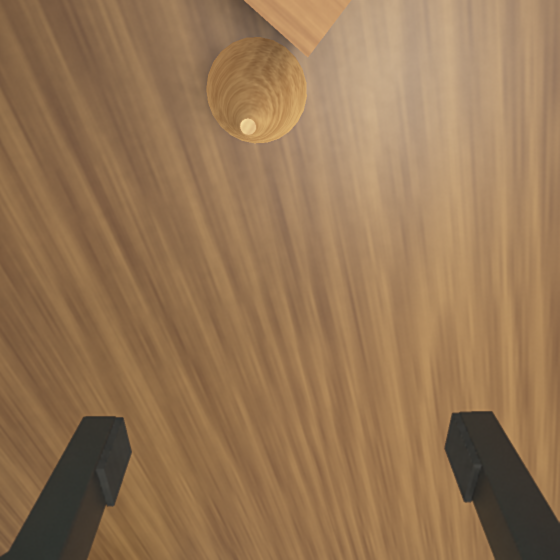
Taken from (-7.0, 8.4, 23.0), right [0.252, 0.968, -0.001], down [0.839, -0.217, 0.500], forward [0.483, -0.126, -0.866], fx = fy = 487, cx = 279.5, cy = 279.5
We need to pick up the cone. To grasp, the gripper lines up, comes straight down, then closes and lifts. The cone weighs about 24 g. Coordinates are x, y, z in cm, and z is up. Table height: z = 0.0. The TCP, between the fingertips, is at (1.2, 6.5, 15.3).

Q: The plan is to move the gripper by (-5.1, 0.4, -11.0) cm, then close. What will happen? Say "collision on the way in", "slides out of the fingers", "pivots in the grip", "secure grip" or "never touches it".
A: secure grip

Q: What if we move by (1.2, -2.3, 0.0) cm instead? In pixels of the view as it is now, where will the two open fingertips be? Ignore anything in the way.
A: (59, 484) and (354, 481)

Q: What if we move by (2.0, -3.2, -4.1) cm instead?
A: (94, 397) and (313, 394)
